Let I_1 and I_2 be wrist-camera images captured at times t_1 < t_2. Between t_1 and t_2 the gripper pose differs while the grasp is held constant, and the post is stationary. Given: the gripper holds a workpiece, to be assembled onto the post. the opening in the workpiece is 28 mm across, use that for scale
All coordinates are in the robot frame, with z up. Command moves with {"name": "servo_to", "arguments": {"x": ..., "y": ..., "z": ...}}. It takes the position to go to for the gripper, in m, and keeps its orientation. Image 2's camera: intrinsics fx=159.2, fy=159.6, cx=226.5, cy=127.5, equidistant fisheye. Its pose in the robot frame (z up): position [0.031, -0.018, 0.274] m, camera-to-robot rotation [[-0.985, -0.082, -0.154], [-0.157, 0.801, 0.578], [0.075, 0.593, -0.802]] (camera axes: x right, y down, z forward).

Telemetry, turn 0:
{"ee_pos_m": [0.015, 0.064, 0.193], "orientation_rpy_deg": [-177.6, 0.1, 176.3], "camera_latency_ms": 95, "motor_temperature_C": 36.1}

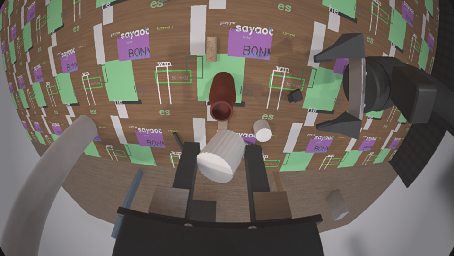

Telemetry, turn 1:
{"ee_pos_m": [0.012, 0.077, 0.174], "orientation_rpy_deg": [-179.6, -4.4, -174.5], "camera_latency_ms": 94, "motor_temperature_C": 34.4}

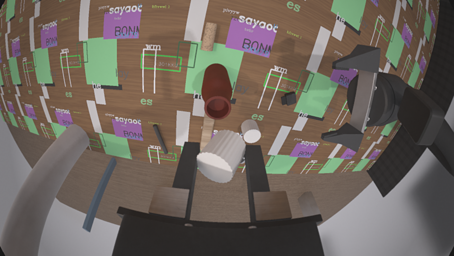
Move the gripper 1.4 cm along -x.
{"name": "servo_to", "arguments": {"x": -0.002, "y": 0.077, "z": 0.174}}

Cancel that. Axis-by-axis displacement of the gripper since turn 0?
[-0.003, 0.013, -0.019]

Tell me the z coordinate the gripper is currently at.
0.174
